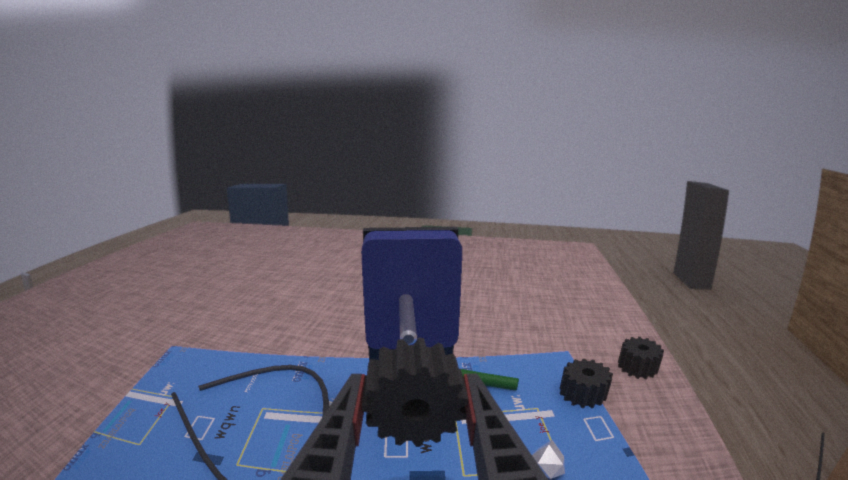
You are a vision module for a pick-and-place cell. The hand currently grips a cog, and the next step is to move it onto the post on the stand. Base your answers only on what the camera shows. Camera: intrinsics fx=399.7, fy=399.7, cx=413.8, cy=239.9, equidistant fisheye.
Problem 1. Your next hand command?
It's lined up and straight, so guide it straight on.
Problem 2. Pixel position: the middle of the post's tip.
(408, 339)
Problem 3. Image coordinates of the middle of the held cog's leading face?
(413, 378)
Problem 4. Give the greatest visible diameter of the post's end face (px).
11 px
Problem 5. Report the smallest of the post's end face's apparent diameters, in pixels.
10 px
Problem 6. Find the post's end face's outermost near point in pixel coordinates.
(408, 334)
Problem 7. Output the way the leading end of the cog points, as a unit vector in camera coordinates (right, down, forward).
[-0.05, -0.28, 0.96]
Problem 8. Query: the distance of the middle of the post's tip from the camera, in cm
20.8 cm
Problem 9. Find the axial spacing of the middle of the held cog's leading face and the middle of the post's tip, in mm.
35.0 mm
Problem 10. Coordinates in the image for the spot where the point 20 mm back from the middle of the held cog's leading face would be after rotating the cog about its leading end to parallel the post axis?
(415, 407)
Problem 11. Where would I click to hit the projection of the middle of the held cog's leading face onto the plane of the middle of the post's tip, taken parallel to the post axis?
(410, 339)
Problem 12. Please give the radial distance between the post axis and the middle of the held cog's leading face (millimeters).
0.7 mm
